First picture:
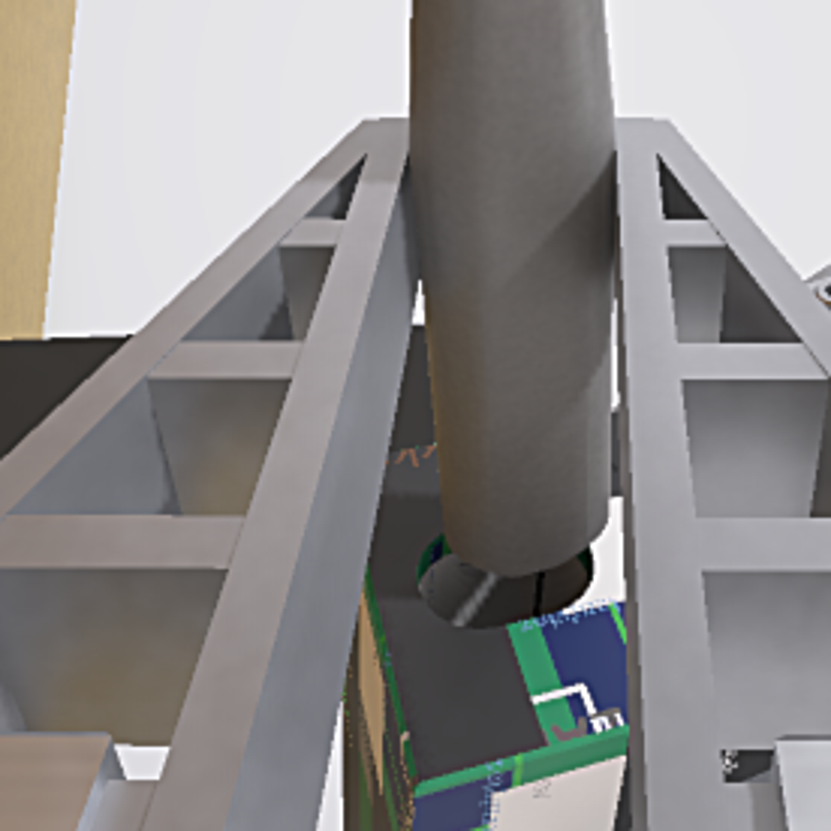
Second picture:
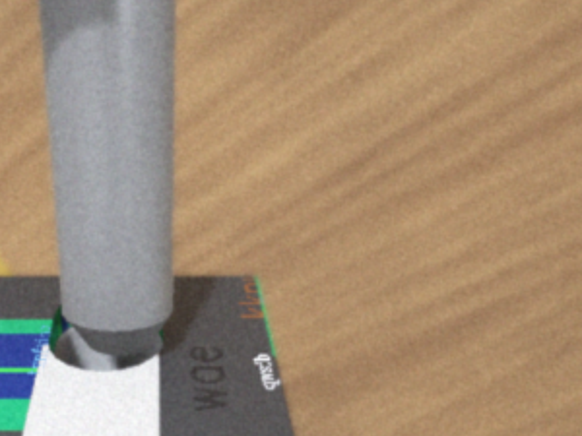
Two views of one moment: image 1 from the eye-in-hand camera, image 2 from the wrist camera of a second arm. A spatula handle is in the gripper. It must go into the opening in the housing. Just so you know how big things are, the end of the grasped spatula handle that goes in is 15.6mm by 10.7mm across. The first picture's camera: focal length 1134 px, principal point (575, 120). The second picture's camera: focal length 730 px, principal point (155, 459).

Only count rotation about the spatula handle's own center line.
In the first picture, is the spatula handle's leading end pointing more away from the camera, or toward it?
away
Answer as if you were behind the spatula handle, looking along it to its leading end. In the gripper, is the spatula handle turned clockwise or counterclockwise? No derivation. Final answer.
counterclockwise
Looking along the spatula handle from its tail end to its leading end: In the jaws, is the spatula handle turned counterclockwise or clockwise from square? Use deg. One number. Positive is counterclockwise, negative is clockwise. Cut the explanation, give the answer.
19
